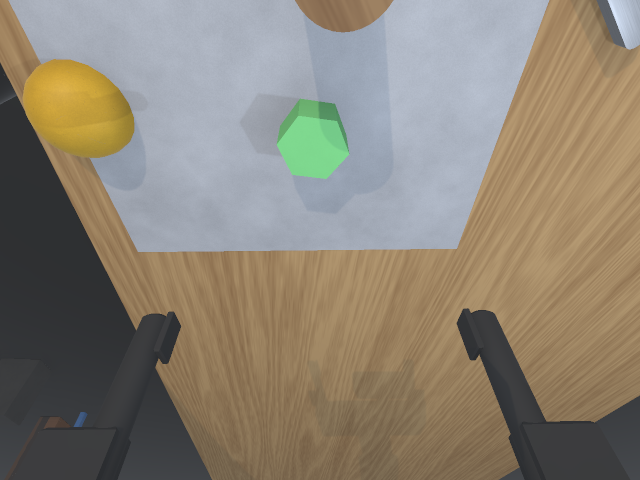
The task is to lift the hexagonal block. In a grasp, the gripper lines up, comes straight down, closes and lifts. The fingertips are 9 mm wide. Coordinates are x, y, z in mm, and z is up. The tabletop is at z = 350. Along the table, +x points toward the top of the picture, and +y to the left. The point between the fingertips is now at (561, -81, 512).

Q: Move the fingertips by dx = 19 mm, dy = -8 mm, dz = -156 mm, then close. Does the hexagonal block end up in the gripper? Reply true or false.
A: false

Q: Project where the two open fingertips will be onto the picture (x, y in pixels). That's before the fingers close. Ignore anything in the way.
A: (252, 104) and (403, 102)
